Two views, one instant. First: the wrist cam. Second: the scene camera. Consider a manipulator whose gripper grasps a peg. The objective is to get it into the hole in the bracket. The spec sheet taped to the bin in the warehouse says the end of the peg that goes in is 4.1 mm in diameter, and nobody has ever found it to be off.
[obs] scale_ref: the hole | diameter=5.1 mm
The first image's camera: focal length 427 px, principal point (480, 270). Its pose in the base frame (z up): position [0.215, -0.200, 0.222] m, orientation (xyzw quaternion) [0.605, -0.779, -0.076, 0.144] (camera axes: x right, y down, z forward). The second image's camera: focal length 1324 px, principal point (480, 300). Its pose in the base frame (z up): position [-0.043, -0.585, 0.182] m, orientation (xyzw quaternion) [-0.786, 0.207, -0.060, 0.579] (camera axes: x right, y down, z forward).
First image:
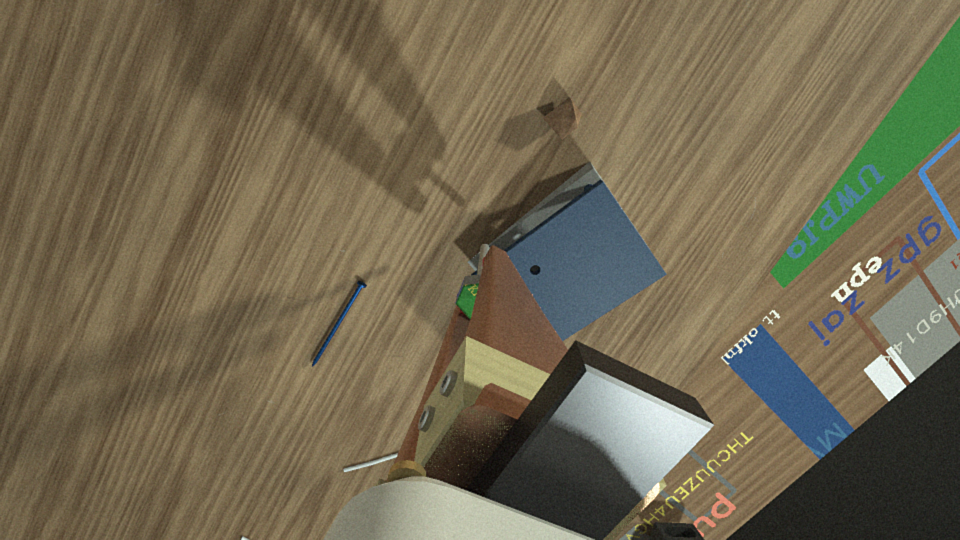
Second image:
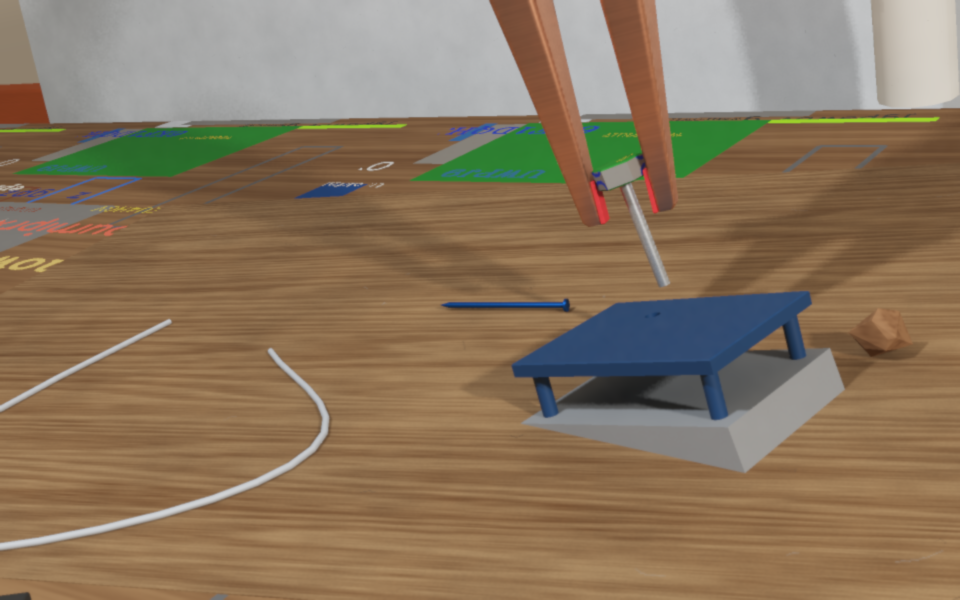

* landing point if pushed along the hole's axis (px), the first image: (484, 245)
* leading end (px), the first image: (484, 247)
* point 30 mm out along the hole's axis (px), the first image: (544, 299)
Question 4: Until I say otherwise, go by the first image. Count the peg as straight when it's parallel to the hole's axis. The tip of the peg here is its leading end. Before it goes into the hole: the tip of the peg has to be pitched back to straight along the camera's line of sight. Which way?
Away from the lens
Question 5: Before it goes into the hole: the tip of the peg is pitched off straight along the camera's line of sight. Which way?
Toward the lens
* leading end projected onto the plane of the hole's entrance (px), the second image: (666, 291)
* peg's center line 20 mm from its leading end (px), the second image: (642, 230)
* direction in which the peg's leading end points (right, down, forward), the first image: [0.06, -0.49, 0.87]
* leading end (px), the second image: (664, 284)
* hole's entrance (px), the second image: (652, 315)
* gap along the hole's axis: 2.4 mm
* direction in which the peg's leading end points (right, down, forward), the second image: [0.38, 0.91, 0.16]
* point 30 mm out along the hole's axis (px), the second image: (629, 225)
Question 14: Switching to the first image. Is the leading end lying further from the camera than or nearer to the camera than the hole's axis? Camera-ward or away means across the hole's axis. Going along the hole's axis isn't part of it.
nearer
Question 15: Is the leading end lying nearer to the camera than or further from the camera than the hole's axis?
nearer
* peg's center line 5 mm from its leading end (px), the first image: (484, 252)
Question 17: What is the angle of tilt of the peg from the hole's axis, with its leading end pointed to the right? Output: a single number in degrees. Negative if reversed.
4
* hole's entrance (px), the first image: (535, 270)
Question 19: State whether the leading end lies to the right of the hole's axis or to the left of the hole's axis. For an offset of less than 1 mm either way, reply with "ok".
left
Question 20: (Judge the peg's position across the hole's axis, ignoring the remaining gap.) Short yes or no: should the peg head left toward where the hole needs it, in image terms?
No
